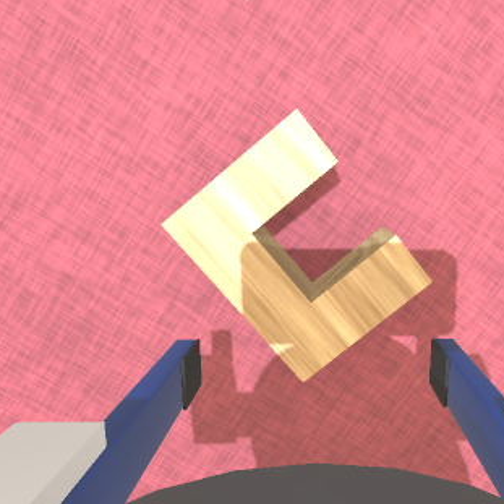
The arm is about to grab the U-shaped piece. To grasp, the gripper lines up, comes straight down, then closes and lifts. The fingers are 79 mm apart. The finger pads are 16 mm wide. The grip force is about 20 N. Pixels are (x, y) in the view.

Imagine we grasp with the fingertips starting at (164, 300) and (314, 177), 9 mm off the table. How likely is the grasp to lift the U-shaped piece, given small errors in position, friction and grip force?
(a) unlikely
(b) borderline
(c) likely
a
